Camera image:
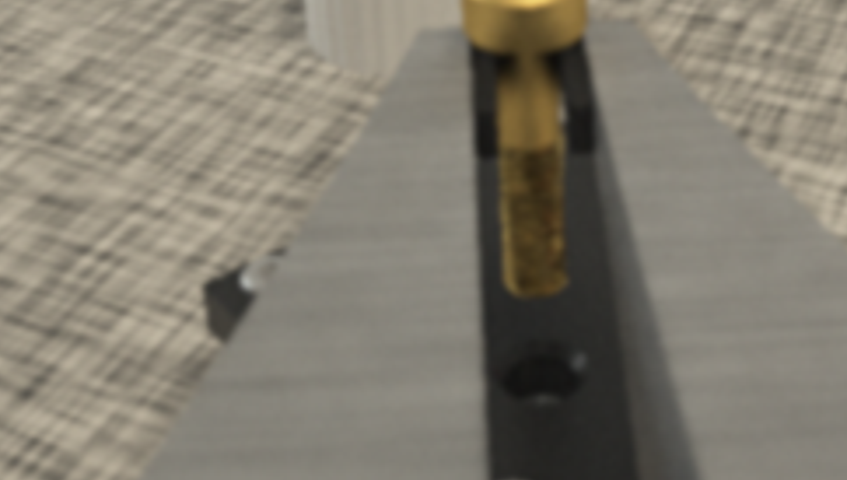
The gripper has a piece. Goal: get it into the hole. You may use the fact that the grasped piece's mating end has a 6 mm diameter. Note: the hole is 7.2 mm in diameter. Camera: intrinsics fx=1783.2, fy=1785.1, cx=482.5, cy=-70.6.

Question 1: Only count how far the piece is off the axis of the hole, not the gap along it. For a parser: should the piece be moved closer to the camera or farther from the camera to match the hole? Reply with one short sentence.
It should be moved closer to the camera.
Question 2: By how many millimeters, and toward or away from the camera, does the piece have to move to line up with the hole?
5 mm toward the camera.
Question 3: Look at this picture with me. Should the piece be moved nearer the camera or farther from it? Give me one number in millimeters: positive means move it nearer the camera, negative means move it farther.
+5 mm
